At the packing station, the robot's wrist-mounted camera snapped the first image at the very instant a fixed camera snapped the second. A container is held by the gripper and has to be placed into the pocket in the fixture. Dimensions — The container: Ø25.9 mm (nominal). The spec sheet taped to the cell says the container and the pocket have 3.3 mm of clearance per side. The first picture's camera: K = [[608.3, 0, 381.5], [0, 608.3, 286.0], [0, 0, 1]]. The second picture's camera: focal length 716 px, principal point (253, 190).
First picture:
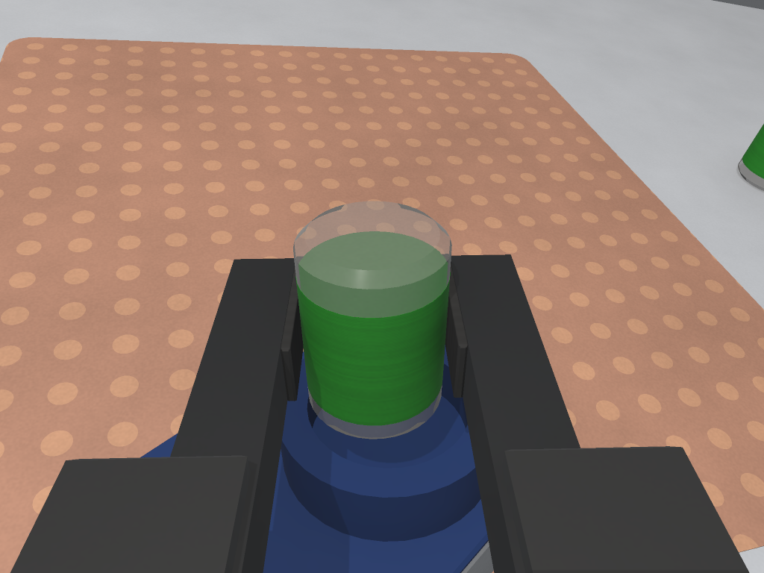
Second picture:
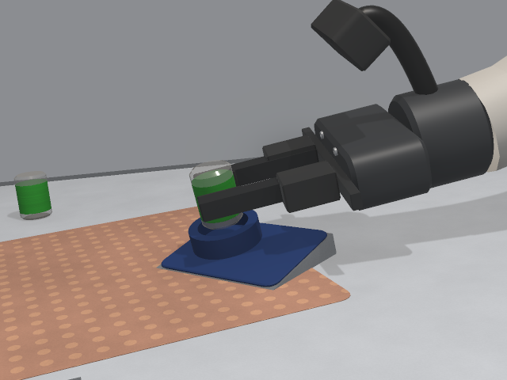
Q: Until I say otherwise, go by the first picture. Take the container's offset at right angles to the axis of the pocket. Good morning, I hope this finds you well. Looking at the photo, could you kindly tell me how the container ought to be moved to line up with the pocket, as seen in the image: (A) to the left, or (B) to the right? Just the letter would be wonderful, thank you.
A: B
